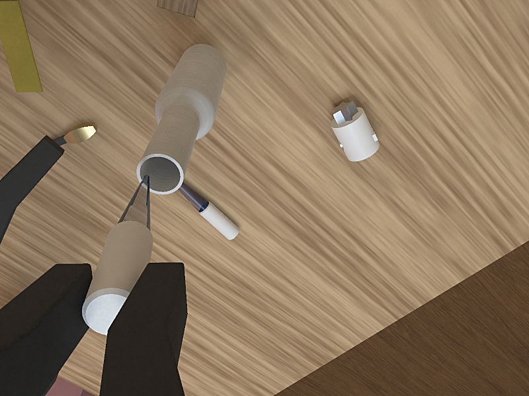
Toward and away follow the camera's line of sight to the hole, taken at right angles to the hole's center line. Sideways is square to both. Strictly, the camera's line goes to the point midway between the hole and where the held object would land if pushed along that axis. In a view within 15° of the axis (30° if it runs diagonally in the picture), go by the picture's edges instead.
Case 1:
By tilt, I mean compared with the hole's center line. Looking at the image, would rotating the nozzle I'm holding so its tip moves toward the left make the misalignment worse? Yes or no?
Yes
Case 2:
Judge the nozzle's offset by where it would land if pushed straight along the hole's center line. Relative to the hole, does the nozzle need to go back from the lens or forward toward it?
Forward toward the lens, 2.3 mm.
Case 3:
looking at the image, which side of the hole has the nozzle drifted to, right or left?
left
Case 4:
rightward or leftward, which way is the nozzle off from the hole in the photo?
leftward
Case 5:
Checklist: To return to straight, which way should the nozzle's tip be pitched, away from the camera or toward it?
The tip should be pitched 12° toward the camera.
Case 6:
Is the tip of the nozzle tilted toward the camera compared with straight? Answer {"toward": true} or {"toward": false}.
{"toward": false}
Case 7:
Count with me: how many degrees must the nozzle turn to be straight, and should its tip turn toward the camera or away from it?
12 degrees, toward the camera.
